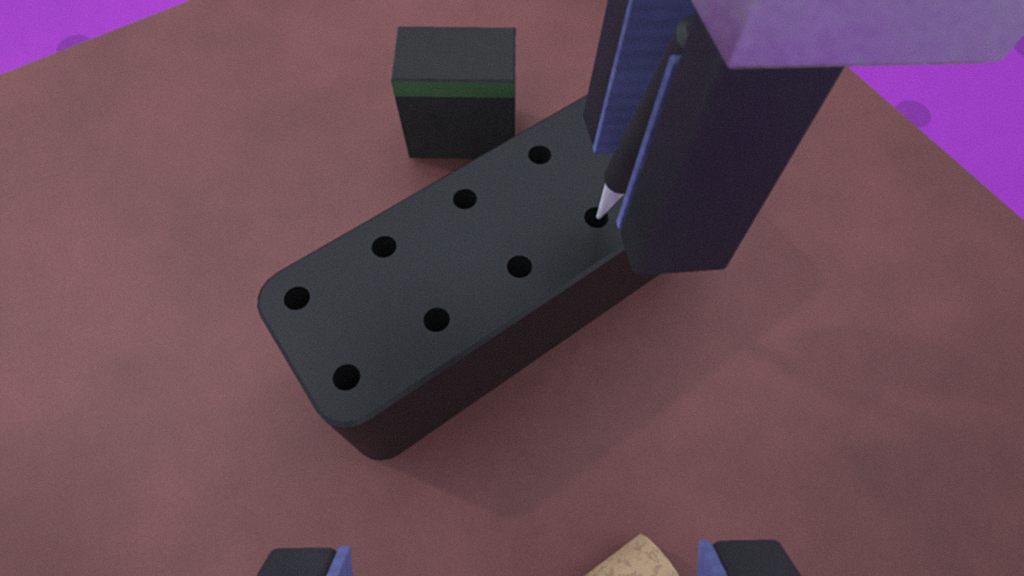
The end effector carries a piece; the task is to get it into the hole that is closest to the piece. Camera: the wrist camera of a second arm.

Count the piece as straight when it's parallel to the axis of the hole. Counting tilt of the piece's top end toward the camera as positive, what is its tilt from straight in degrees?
9°
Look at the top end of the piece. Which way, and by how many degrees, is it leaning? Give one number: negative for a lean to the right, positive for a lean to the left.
-7°
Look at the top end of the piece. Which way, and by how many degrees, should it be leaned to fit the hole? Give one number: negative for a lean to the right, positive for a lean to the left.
+7°
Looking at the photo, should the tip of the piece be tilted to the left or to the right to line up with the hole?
To the right.
